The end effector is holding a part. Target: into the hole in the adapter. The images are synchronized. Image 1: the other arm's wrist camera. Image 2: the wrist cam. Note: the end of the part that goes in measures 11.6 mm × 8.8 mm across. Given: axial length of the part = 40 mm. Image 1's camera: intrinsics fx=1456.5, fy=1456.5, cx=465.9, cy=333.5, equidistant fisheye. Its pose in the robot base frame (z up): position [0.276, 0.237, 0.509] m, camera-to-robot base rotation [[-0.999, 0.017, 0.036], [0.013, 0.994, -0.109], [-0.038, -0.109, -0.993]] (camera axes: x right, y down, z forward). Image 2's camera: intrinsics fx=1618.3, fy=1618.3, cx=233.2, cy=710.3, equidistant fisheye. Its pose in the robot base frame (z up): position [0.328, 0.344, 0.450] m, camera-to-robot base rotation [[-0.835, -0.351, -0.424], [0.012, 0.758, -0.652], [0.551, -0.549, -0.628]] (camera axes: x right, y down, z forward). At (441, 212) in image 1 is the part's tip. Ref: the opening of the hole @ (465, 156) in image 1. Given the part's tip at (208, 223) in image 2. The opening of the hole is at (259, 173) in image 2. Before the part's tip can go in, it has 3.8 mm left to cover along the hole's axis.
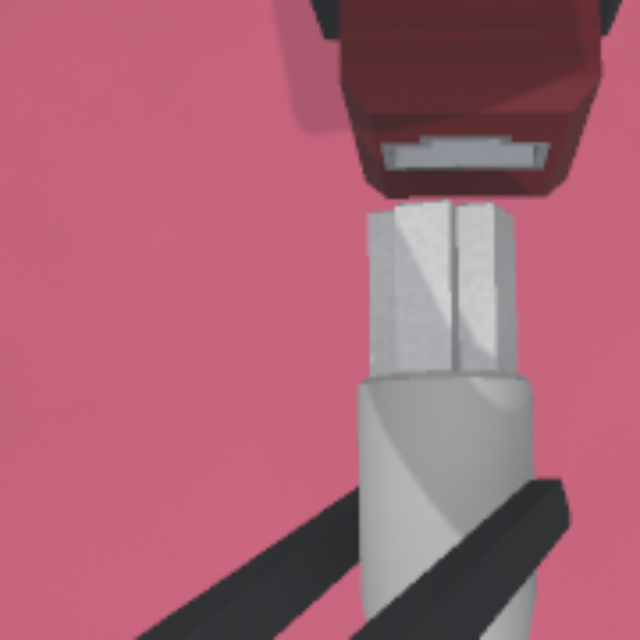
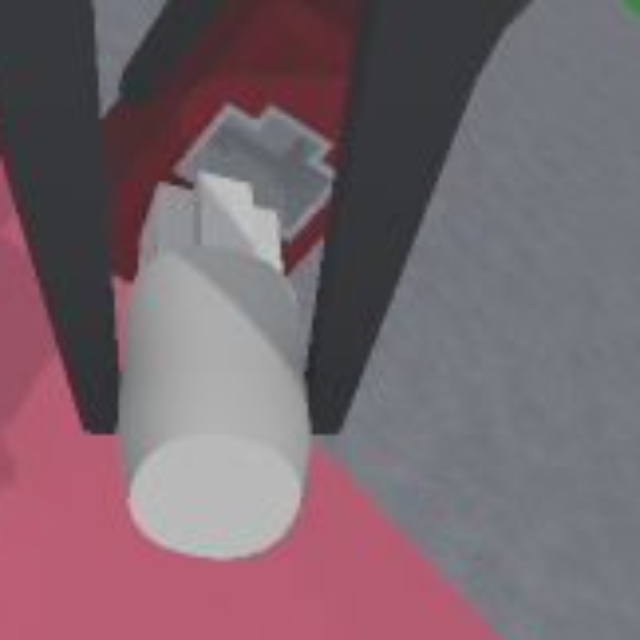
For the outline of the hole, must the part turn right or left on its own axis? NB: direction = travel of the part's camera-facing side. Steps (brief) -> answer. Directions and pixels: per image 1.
Across its leading end, its midline runs from (381, 218) to (503, 207)
Matched to the hole, that would run from (377, 214) to (506, 211)
So it's rolled about 18° left
Answer: right
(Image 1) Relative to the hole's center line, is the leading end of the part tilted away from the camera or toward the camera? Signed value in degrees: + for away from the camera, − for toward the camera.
0
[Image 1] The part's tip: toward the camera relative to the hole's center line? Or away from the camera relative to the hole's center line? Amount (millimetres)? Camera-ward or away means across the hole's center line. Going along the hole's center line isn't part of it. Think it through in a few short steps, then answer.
Image 1: leading end at (441, 212), hole at (465, 156)
Image 2: leading end at (208, 223), hole at (259, 173)
Let g be the gap along the axis, d the offset away from image 1's camera, and s the offset to the right in image 1
s ≈ -2.1 mm
In image 1 it looks 5.1 mm out along the axis: 0.97 g + 0.24 d = 5.1
In image 2 it looks -5.2 mm across the axis (right is positive): -0.64 d + 0.77 s = -5.2
Solving: g = 3.9 mm, d = 5.6 mm
Answer: away, 5.6 mm
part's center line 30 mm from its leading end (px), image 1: (448, 548)
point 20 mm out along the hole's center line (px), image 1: (468, 386)
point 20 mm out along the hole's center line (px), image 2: (267, 288)
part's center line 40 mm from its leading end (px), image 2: (214, 498)
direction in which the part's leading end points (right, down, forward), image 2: [-0.02, -0.75, 0.66]
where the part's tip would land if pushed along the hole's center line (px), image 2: (207, 203)
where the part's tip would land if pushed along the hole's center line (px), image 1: (441, 171)
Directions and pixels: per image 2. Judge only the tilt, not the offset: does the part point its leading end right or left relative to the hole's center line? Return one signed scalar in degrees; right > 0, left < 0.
0
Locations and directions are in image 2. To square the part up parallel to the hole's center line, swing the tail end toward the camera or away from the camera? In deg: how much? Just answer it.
0 deg
